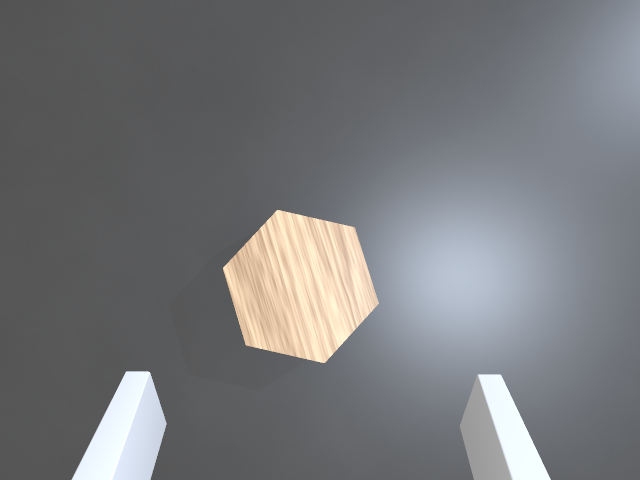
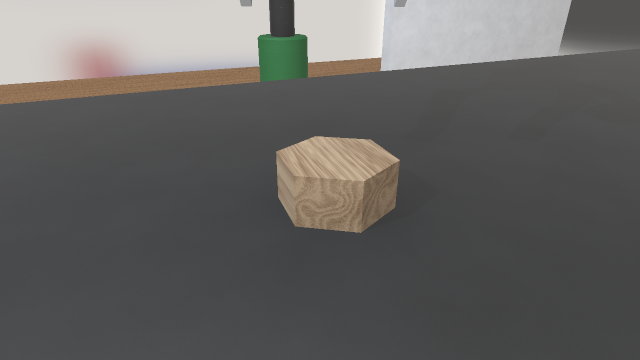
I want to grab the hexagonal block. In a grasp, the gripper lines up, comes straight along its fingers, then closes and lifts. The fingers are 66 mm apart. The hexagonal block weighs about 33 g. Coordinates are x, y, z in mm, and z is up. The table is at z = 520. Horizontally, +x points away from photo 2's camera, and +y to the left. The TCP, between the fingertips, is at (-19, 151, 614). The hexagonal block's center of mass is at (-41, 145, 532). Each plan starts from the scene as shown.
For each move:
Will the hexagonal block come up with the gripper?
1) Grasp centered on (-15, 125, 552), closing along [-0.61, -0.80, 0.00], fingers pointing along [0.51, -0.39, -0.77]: No
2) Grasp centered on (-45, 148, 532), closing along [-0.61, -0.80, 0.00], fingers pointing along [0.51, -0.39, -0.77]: Yes
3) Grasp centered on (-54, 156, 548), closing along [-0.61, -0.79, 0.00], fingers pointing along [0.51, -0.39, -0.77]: No
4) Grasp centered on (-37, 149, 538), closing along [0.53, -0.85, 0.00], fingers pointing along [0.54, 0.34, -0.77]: Yes
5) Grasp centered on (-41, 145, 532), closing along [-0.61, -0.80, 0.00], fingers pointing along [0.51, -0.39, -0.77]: Yes
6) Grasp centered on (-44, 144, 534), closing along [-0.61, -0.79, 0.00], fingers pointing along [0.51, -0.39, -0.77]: Yes
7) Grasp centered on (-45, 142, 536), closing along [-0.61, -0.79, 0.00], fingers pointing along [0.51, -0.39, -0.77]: Yes
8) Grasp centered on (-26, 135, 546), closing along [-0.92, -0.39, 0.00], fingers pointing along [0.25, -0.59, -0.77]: No
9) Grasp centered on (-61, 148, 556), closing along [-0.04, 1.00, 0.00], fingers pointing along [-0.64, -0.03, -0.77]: No
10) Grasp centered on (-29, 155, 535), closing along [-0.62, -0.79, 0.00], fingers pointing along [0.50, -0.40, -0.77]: No
